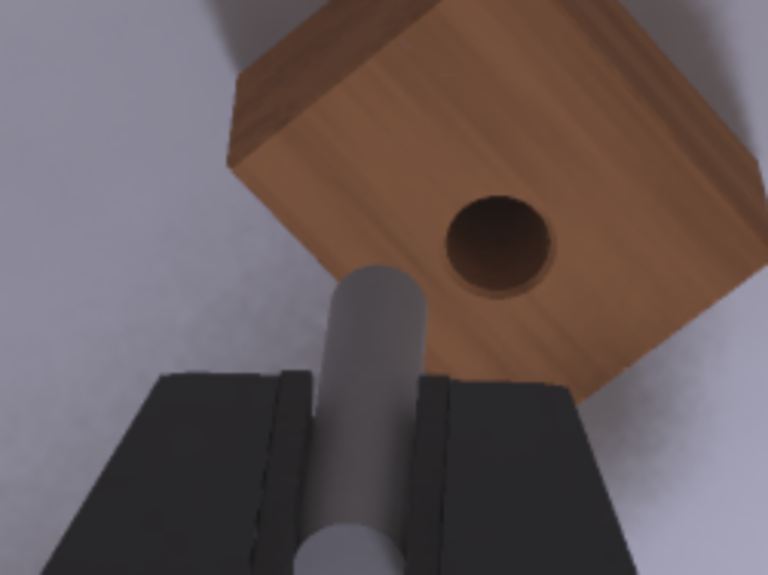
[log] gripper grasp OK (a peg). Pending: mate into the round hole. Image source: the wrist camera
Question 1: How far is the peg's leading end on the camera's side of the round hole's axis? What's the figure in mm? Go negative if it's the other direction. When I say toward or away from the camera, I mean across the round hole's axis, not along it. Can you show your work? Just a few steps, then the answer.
Tip at [378, 309], round hole at [498, 246]
Gap along the axis ≈ 17.4 mm
Pushed straight in, it lands at [381, 181]
Its miss has a component of 67.6 px towards the camera
Scale that way ≈ 14.82 px/mm
Offset = 67.6 / 14.82 = 4.6 mm
So: 4.6
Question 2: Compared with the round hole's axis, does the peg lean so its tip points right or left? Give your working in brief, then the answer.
Tip at [378, 309]
20 mm back along its center line: [359, 485]
If it were straight, that would be at [375, 486]
The difference has a component of 16.4 px left
At about 19.77 px/mm, that's 16.4 / 19.77 = 0.8 mm
Its tail end leans asin(0.8 / 20) = 2° that way, so its tip points right
So: Right
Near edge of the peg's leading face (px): [377, 265]
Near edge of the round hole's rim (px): [497, 198]
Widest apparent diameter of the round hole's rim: 105 px
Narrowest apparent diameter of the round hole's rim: 94 px
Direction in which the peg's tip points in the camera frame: [0.01, -0.50, 0.87]
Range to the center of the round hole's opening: 19.3 cm
